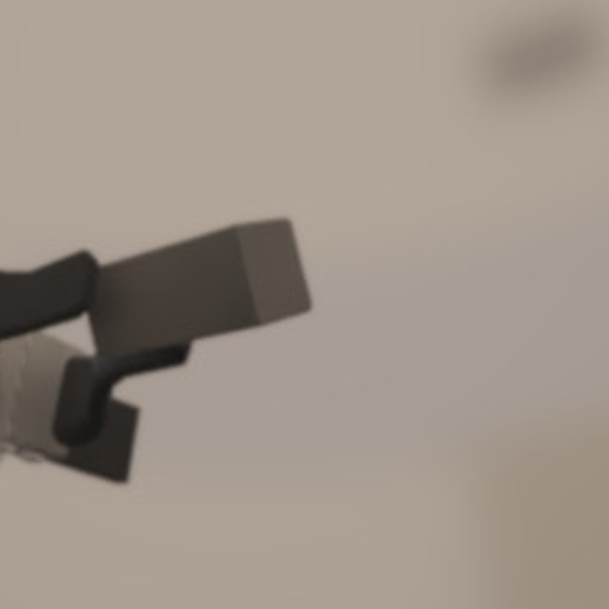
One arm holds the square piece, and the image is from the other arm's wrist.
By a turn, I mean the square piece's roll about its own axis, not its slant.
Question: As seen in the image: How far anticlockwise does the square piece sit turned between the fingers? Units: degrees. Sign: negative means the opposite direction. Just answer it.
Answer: 31
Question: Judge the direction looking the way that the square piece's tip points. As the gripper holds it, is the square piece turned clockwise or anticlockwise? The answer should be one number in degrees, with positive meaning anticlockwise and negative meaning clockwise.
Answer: -31
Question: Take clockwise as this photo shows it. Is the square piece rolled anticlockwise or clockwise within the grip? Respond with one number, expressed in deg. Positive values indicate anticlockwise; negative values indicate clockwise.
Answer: 31
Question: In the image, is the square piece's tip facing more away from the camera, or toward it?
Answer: Toward
